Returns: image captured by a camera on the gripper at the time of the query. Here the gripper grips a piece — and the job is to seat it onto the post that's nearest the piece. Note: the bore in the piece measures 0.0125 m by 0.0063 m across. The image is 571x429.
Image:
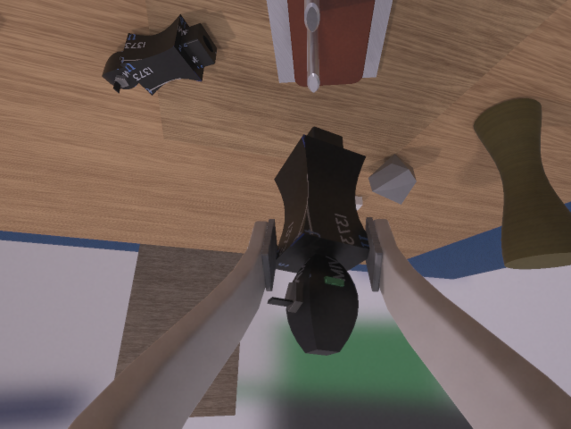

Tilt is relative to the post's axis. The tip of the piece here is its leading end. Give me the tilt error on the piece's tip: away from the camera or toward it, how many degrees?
Away from the camera, 11°
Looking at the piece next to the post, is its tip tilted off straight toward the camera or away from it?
Its tip is tilted off away from the camera.
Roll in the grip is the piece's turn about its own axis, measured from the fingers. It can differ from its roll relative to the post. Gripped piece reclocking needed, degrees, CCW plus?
+29°
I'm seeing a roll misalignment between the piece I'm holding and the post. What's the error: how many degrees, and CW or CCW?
29° CW
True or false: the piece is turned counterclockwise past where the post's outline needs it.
False
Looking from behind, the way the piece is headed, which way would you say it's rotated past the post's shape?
Clockwise.
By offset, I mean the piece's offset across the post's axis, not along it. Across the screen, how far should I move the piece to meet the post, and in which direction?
1.1 mm to the left
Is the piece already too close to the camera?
No
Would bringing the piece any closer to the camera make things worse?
No
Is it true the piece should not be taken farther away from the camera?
Yes
